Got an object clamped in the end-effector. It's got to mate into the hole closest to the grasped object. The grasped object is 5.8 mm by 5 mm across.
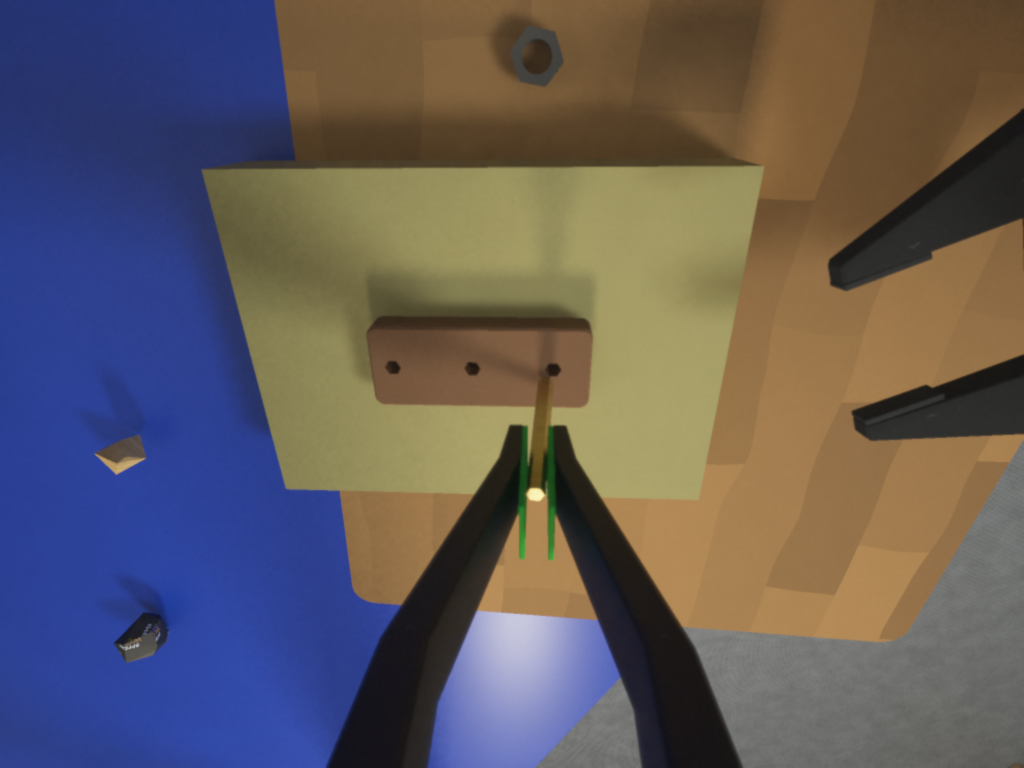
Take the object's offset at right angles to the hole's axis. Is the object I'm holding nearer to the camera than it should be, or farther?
It's farther than it should be.
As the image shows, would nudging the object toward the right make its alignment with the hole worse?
No
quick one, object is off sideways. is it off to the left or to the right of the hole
to the left
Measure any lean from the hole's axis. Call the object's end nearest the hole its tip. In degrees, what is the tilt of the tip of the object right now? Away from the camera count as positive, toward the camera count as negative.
-5.6°
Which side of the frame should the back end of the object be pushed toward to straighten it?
Right
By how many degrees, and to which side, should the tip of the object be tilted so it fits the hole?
3.3° to the left
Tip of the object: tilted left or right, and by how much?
Right by 3.3°
